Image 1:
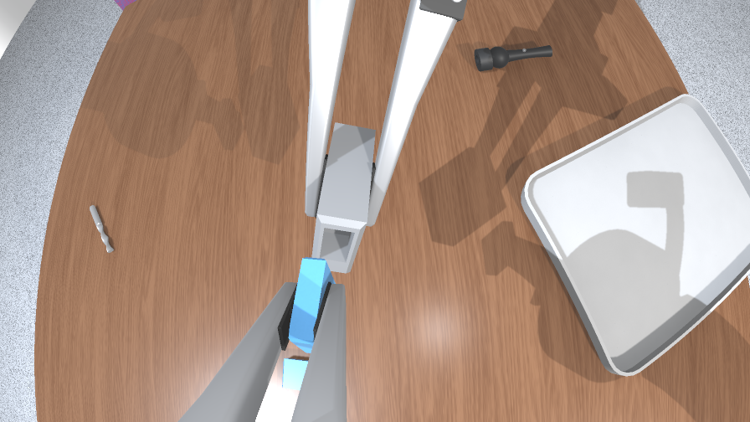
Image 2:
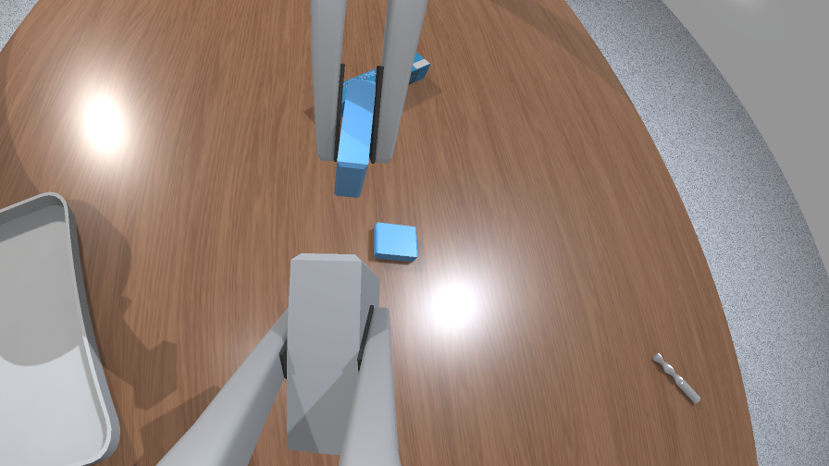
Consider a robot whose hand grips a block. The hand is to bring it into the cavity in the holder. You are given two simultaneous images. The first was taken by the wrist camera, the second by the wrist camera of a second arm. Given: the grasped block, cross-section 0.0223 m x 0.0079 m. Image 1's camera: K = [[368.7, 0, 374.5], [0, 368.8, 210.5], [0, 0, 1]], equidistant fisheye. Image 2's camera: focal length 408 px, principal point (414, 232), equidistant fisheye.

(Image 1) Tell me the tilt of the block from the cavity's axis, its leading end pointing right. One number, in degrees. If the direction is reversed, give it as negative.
1

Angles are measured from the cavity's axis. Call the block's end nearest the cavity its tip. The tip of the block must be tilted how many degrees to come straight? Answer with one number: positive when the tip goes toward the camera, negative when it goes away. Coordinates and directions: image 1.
-4°

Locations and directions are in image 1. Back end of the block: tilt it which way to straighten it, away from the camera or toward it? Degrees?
Toward the camera, 4°

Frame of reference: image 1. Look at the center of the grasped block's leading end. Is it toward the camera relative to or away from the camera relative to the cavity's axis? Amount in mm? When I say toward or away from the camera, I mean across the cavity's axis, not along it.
17.0 mm toward

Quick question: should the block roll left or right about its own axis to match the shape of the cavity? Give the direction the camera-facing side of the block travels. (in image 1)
Right

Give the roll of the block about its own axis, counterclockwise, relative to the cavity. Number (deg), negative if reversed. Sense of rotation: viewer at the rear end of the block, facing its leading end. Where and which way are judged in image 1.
14

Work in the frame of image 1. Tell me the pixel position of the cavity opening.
(335, 246)

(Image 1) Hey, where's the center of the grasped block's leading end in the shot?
(320, 269)

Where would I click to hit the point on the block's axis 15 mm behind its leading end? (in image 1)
(313, 311)

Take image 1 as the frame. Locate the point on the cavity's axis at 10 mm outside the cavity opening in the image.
(332, 268)

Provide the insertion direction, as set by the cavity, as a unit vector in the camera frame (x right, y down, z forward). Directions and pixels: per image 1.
[0.06, -0.82, 0.57]

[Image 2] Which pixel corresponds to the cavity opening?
(340, 262)

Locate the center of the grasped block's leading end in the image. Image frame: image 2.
(349, 183)

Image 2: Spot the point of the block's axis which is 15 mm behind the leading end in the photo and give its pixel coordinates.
(354, 136)

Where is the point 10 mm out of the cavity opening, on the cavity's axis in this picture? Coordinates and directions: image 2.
(341, 230)

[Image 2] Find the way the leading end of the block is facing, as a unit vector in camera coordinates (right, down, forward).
[-0.04, 0.96, -0.29]

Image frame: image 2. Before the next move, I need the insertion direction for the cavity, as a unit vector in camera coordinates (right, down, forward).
[-0.02, 0.98, -0.21]

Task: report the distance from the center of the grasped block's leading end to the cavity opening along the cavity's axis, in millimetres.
19.4

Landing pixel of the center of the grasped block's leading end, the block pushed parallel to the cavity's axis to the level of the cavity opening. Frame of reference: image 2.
(345, 253)

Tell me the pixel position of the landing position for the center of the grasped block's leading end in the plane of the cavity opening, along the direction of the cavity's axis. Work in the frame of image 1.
(328, 223)
